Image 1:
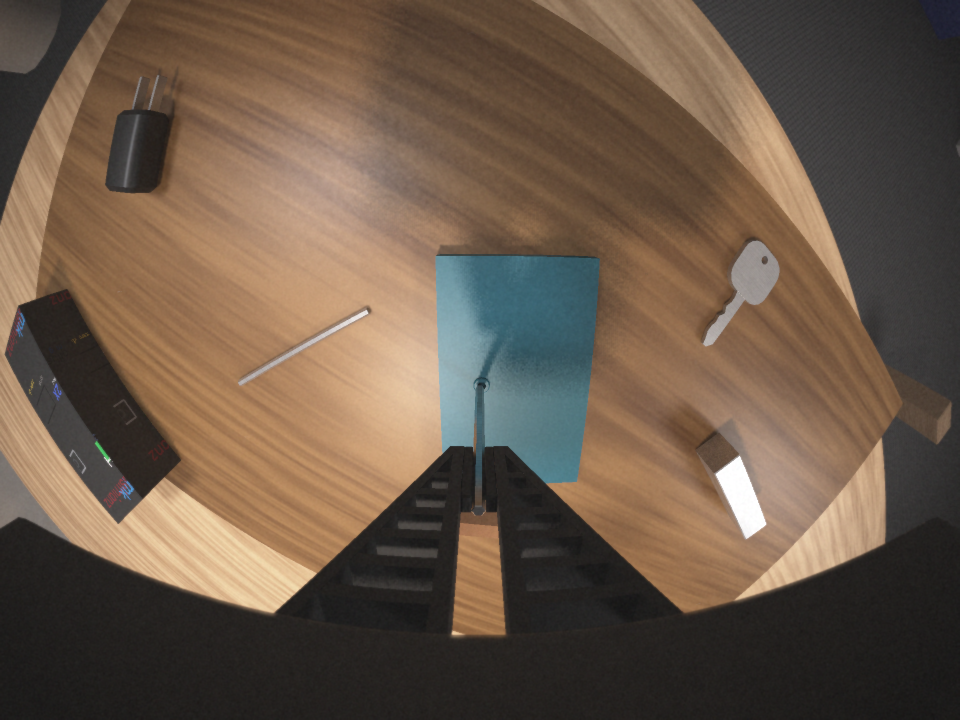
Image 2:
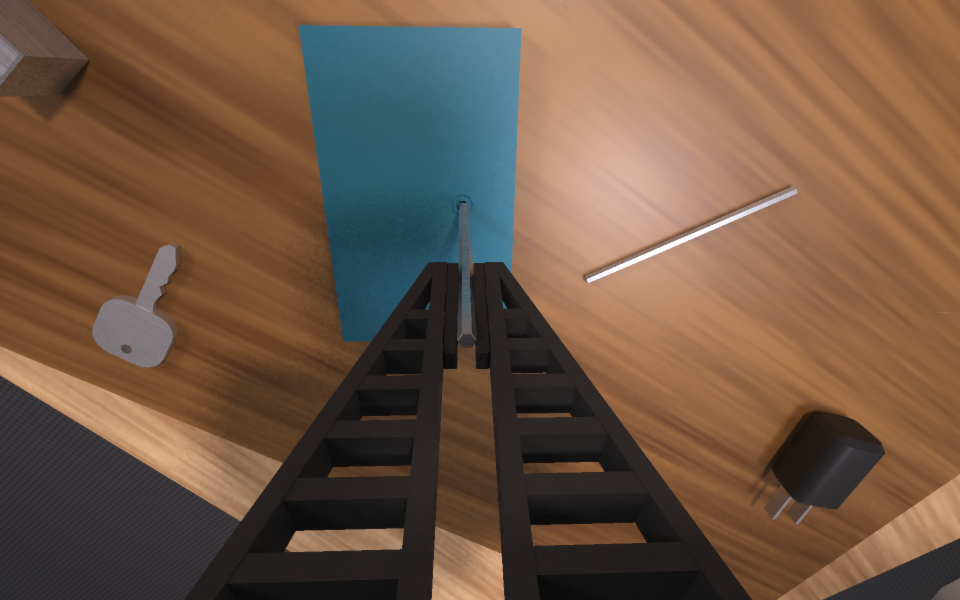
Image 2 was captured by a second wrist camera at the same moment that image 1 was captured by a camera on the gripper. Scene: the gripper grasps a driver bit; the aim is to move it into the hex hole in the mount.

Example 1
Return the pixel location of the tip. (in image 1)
(479, 388)

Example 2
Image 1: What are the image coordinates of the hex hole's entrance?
(481, 386)

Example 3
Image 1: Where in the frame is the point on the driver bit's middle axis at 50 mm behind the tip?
(479, 452)

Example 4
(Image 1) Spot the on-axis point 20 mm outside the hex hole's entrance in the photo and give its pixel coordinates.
(481, 408)

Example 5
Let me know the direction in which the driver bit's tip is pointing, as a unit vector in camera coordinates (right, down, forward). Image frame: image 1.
[0.01, -0.28, 0.96]

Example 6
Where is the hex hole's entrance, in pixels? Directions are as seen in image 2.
(462, 206)

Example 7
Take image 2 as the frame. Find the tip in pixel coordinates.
(464, 207)

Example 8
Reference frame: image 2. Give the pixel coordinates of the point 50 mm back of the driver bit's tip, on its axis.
(465, 273)

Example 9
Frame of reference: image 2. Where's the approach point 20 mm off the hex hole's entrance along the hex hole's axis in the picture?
(461, 223)

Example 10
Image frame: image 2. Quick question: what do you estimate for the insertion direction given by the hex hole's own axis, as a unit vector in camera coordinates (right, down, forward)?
[-0.03, -0.43, 0.90]

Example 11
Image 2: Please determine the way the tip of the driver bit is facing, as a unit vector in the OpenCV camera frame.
[-0.04, -0.47, 0.88]

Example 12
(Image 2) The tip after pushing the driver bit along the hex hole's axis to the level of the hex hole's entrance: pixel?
(464, 205)

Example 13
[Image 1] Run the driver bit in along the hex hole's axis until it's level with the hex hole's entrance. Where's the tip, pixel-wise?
(479, 386)

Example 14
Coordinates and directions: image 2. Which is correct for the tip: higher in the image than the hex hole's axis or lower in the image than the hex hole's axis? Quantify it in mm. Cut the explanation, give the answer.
Higher, 0.1 mm

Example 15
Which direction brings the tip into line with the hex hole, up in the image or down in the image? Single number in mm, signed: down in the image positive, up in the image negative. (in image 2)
+0.1

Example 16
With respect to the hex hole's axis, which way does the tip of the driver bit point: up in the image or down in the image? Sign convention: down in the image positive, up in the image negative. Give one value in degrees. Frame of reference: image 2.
-3
